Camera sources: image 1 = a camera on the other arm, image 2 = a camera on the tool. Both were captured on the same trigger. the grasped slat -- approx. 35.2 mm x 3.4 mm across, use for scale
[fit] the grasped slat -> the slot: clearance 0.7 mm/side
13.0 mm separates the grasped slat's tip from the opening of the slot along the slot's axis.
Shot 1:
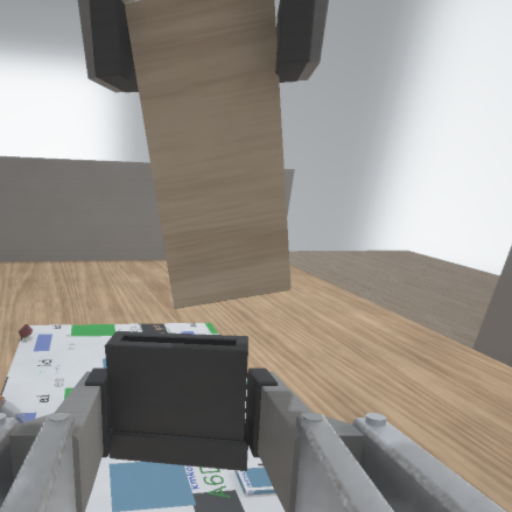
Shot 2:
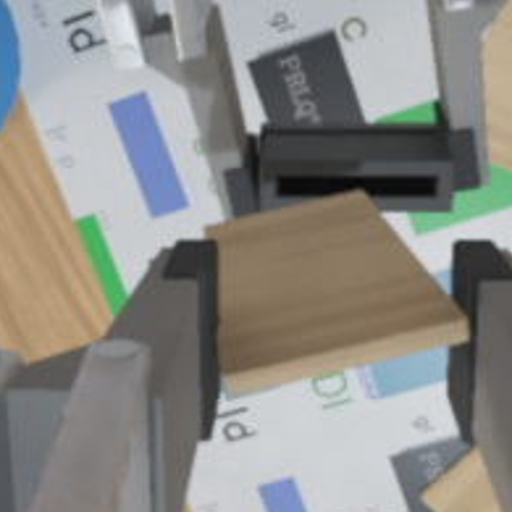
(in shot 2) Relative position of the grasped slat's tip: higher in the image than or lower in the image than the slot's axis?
lower

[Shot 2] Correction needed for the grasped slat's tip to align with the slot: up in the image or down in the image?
up

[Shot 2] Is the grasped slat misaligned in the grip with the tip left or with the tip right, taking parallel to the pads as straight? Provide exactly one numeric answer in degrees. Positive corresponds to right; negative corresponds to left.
-8

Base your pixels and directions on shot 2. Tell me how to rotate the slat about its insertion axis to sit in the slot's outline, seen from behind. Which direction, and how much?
Clockwise, 11 degrees

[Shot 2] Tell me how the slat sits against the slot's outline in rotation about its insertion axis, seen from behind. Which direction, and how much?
Counterclockwise, 11 degrees

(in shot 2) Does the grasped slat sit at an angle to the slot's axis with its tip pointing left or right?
left

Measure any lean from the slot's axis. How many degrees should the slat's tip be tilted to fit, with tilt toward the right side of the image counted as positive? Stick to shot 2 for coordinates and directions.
8°

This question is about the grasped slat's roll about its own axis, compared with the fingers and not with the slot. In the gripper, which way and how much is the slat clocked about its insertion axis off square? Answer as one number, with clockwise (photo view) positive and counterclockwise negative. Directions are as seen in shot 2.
-11°

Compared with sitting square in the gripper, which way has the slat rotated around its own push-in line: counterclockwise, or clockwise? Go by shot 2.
It has rotated counterclockwise, by 11 degrees.
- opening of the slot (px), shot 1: (177, 339)
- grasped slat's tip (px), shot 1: (231, 298)
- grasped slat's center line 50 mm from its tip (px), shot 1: (211, 114)
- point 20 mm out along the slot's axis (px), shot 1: (176, 277)
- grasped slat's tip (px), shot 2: (284, 215)
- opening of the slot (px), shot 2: (357, 186)
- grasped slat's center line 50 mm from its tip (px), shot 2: (319, 294)
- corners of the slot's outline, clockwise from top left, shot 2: (276, 175), (438, 176), (437, 197), (276, 196)
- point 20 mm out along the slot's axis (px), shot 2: (362, 209)
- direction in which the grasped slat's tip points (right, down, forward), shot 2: [-0.11, -0.23, 0.97]
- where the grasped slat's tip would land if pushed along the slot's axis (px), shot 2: (285, 200)
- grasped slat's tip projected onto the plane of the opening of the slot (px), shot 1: (230, 338)

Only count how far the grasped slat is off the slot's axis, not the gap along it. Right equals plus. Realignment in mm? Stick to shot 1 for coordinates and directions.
-16.6 mm

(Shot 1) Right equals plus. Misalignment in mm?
16.6 mm
